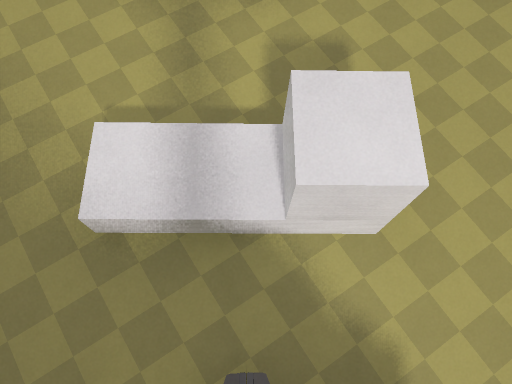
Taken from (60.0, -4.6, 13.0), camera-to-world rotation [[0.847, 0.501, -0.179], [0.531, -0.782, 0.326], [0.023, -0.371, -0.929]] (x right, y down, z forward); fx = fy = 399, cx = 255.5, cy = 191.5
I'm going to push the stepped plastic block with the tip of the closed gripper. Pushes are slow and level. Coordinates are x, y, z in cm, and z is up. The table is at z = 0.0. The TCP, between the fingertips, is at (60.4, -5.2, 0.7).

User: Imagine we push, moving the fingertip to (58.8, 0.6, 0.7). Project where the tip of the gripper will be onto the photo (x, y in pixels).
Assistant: (300, 188)

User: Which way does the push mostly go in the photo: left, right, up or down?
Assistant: up

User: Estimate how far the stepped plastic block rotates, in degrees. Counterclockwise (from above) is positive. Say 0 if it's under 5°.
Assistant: 14
